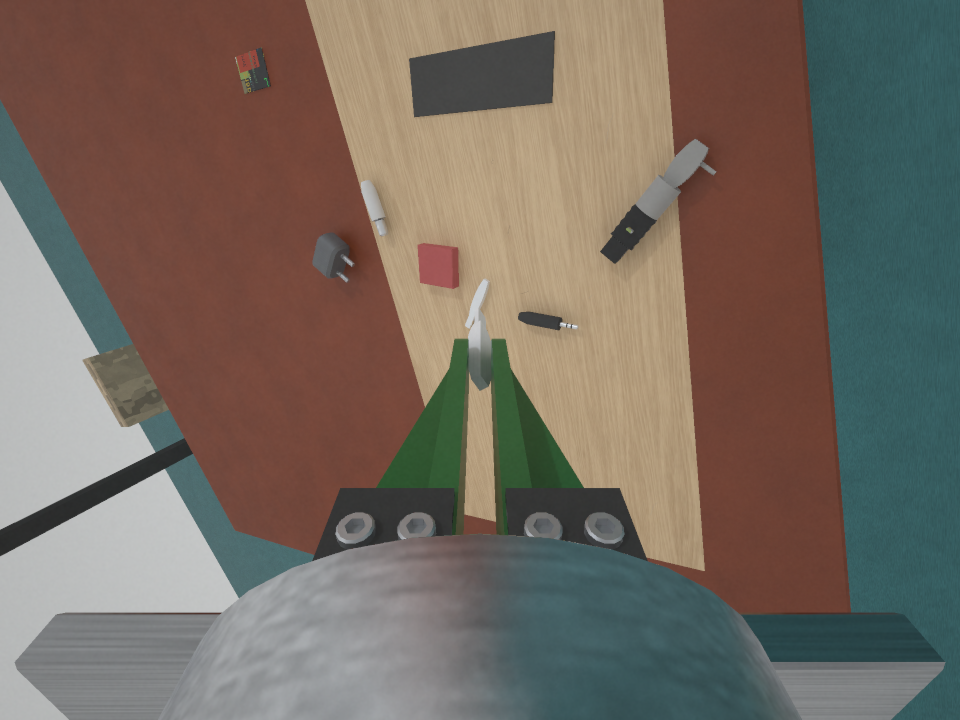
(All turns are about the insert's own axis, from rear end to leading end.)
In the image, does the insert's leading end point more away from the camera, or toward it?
Away
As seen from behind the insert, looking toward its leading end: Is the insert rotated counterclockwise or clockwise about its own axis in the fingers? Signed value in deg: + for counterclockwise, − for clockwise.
32
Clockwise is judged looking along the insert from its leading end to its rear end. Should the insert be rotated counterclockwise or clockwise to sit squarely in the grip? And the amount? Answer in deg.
Counterclockwise, 32°
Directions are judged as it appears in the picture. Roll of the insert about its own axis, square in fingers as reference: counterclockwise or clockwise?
Counterclockwise
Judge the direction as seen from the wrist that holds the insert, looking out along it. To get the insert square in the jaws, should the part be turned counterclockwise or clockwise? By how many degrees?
Clockwise, 32°
